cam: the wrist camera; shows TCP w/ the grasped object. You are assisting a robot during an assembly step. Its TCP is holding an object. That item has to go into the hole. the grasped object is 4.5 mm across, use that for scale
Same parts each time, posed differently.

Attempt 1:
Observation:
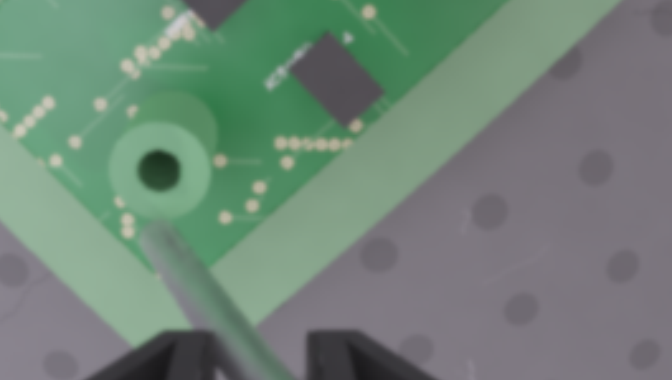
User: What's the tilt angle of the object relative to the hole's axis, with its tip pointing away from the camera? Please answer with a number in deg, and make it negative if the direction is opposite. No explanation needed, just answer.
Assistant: 7
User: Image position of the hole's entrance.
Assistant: (159, 171)
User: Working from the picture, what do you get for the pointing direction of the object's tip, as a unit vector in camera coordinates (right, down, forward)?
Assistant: [-0.34, -0.17, 0.93]

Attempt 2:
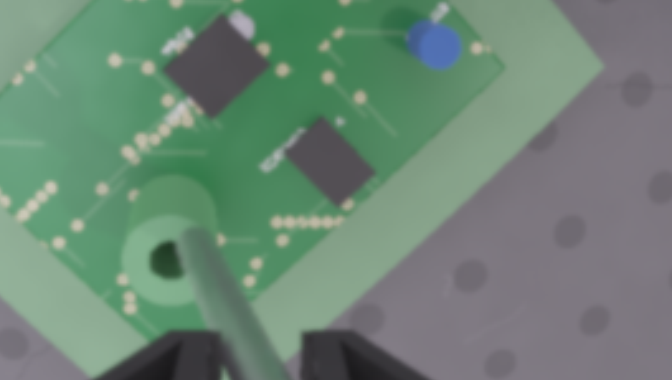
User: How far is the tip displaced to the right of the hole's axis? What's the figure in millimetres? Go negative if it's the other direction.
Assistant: 2.7
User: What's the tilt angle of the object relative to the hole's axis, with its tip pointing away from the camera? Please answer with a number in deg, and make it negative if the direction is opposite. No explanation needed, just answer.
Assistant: 3
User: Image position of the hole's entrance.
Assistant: (170, 261)
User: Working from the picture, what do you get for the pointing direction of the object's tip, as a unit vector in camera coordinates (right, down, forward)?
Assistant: [-0.21, -0.14, 0.97]

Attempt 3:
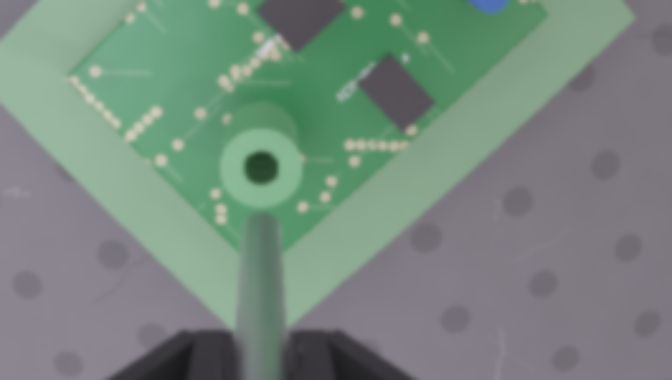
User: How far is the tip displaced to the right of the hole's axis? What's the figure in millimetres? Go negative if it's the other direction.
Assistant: 0.0
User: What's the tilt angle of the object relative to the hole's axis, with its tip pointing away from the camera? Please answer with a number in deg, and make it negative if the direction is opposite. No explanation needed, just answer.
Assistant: 0
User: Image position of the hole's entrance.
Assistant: (261, 168)
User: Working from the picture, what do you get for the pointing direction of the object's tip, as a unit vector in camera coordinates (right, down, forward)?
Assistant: [0.00, -0.19, 0.98]
